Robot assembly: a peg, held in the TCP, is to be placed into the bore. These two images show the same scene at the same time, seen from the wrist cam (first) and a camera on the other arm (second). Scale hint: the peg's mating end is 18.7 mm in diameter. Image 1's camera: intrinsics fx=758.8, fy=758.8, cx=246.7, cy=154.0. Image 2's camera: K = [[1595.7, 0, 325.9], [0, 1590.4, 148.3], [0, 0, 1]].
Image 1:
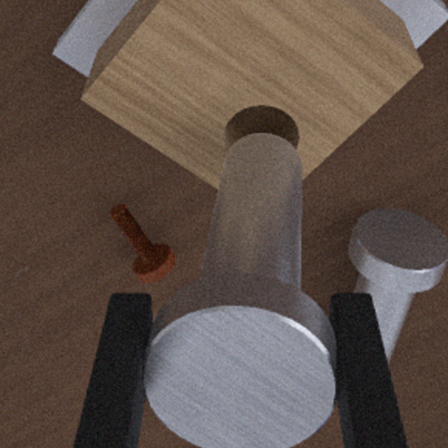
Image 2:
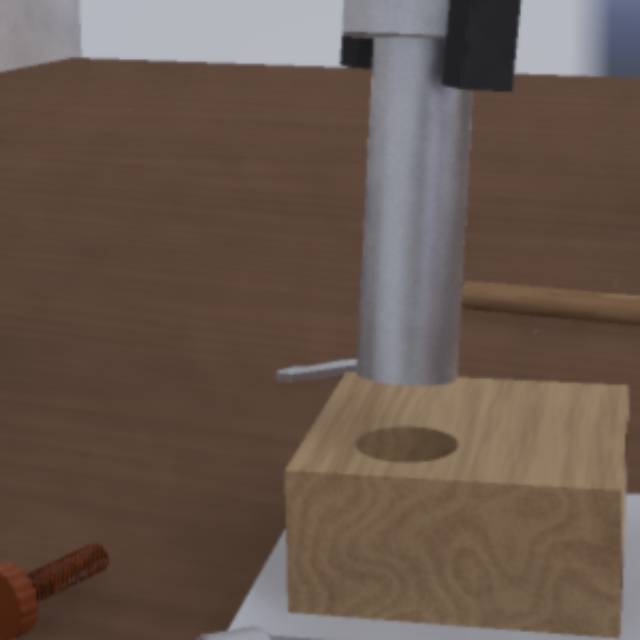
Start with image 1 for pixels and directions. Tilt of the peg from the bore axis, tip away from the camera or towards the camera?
away

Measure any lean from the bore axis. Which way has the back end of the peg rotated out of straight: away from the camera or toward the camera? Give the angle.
Toward the camera, 7°

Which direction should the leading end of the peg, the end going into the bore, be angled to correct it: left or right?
left

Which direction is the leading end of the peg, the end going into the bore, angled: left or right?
right
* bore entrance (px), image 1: (261, 138)
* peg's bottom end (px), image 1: (262, 168)
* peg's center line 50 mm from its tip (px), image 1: (248, 299)
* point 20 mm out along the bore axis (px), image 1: (263, 184)
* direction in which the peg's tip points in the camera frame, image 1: [0.07, -0.45, 0.89]
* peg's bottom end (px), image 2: (406, 375)
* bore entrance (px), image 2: (406, 444)
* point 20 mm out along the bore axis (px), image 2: (406, 341)
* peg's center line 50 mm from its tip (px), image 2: (421, 107)
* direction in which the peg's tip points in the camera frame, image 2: [-0.05, 1.00, 0.05]
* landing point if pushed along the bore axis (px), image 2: (407, 444)
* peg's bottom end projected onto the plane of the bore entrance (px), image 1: (261, 138)

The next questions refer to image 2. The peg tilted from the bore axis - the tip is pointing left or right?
left
